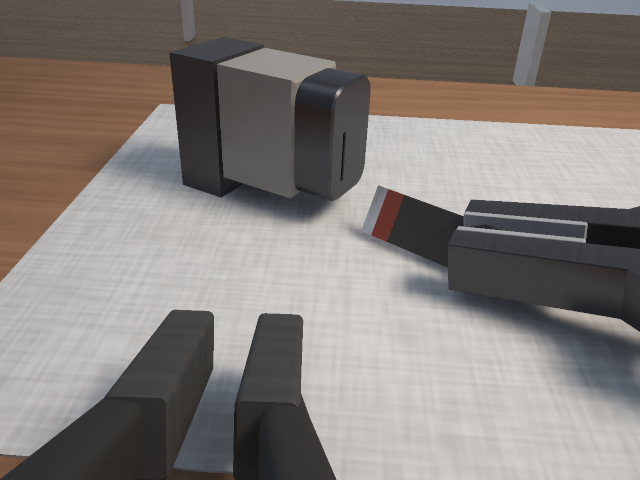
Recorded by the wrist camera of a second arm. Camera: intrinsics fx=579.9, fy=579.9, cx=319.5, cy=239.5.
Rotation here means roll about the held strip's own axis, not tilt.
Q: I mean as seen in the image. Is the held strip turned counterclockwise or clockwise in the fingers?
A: Clockwise
